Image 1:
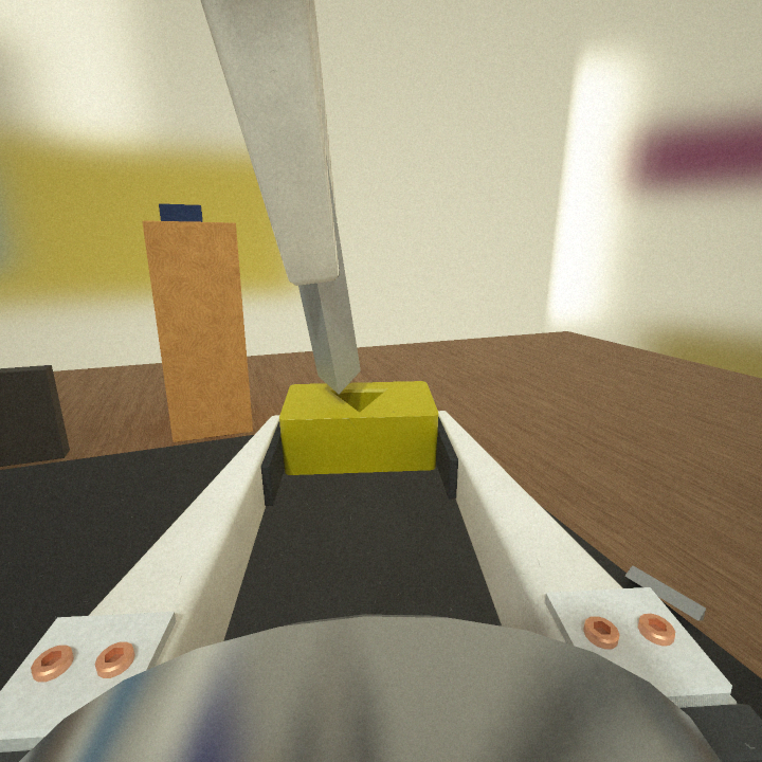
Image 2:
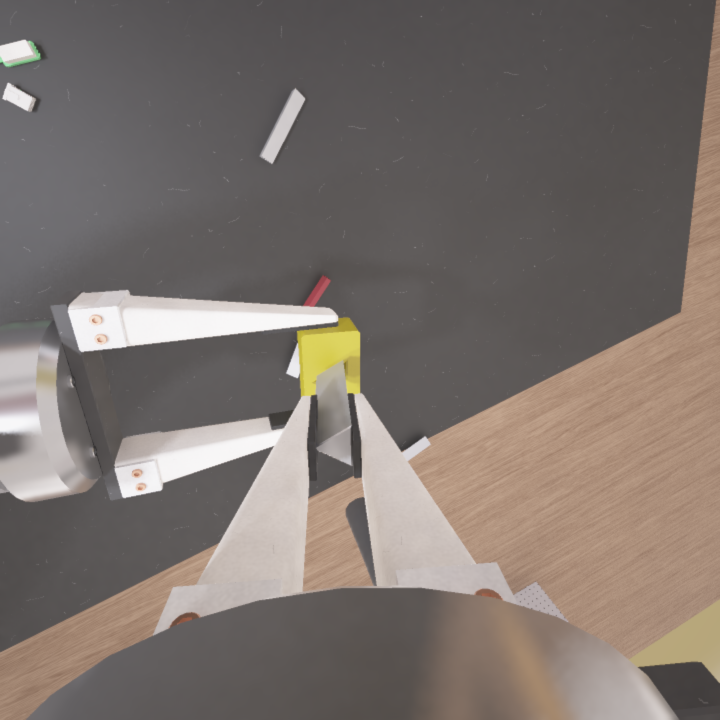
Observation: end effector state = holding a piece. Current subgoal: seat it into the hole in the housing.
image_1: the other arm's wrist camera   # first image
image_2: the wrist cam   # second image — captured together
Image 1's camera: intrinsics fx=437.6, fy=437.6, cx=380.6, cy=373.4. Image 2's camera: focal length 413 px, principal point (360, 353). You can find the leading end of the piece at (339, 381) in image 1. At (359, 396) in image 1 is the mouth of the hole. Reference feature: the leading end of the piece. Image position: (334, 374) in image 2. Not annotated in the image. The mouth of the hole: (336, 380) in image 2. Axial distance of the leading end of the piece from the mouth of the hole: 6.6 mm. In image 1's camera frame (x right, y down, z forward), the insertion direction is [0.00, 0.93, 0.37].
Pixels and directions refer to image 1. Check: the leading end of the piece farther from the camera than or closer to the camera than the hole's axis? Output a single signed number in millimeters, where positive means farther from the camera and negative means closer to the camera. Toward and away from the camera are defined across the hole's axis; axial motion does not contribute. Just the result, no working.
-2

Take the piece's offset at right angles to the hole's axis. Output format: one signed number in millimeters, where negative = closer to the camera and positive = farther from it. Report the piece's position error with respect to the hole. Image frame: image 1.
-2

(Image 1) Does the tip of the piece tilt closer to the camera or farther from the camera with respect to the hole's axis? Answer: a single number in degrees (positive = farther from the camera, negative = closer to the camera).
9.3

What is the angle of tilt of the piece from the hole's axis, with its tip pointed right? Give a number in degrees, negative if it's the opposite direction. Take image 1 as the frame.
6.9

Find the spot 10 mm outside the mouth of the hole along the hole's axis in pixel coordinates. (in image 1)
(358, 369)

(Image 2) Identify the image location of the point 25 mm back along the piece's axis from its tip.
(335, 395)

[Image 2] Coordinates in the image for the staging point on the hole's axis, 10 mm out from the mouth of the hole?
(340, 389)

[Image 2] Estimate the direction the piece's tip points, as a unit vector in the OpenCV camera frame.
[-0.08, -0.29, 0.95]

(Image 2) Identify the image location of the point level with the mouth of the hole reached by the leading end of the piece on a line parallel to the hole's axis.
(331, 368)

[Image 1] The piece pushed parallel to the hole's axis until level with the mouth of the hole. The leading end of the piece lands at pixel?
(340, 399)
